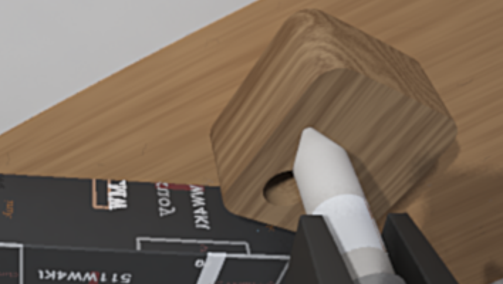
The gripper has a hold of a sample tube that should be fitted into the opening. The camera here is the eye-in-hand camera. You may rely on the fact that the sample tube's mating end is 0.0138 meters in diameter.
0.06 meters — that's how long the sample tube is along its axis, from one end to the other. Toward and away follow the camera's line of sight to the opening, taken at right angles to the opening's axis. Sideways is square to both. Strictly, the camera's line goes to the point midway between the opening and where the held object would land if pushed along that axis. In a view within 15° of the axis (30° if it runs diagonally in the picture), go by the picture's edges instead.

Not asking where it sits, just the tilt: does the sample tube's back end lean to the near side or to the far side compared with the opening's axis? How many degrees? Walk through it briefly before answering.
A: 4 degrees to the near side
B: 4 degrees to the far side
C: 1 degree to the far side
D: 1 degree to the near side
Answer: If it were straight, the sample tube would be seen about 46° from end-on
It's seen about 42° from end-on
Its back end leans 46 - 42 = 4° to the near side, so its tip points to the far side
Final answer: A
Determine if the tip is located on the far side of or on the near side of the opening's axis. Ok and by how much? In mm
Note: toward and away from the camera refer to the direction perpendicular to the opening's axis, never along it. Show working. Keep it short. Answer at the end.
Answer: Tip at [308, 133], opening at [288, 188]
Gap along the axis ≈ 2.7 mm
Pushed straight in, it lands at [306, 126]
Its miss has a component of 53.4 px to the near side
Scale that way ≈ 2.54 px/mm
Offset = 53.4 / 2.54 = 21.0 mm
Final answer: near side, 21.0 mm
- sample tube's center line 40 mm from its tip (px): [352, 253]
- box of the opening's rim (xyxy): [262, 169, 313, 206]
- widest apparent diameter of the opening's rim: 52 px
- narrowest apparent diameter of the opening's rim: 34 px
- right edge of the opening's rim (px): [312, 180]
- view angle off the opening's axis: 50 degrees
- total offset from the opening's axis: 23.3 mm
